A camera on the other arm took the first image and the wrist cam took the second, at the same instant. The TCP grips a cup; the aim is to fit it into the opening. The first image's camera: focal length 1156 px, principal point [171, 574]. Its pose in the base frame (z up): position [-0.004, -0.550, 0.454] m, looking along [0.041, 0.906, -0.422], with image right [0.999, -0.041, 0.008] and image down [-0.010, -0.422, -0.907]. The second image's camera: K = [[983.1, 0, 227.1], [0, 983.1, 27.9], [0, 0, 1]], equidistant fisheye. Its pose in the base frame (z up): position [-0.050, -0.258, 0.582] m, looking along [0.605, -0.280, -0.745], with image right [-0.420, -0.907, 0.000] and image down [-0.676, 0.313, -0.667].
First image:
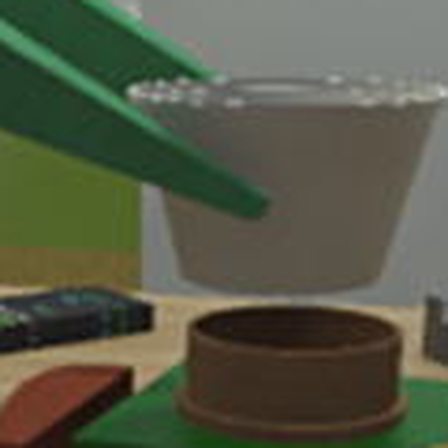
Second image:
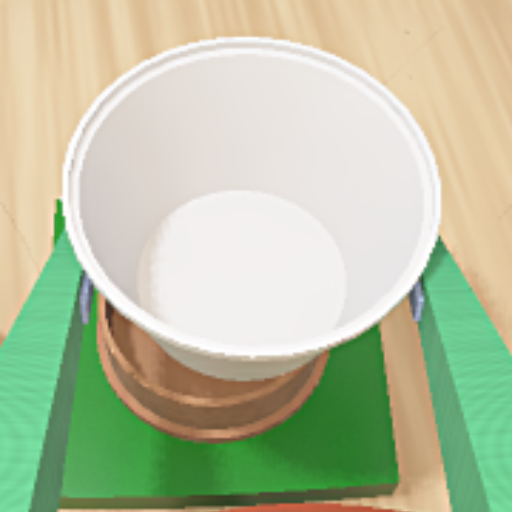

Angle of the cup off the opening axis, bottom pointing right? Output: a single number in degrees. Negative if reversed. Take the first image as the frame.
0.3
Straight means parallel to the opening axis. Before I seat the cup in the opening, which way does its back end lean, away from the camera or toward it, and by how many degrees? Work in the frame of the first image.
Toward the camera, by 2.2 degrees.
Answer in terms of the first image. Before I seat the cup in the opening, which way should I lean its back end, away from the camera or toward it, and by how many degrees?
Away from the camera, by 2.2 degrees.
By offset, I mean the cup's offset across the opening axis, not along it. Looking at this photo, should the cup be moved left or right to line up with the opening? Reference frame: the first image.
It should be moved right.
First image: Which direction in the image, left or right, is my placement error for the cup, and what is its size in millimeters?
Left, 3.8 mm
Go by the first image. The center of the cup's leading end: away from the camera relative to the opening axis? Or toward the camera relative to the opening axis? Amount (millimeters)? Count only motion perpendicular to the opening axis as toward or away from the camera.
5.1 mm toward
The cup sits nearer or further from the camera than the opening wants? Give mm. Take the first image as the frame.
Nearer, 5.1 mm.
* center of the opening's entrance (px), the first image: [294, 326]
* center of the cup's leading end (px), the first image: [279, 272]
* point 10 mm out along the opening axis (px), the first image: [297, 280]
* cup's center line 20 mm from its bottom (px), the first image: [283, 175]
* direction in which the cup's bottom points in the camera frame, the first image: [0.00, 0.89, 0.46]
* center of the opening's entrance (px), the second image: [212, 298]
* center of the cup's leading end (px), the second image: [242, 280]
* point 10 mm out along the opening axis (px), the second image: [212, 276]
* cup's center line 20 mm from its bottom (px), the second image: [247, 229]
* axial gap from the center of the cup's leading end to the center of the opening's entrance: 12.6 mm
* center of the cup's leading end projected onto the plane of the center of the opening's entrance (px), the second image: [241, 307]
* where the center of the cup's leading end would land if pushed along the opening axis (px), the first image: [276, 330]
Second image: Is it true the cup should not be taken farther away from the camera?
No
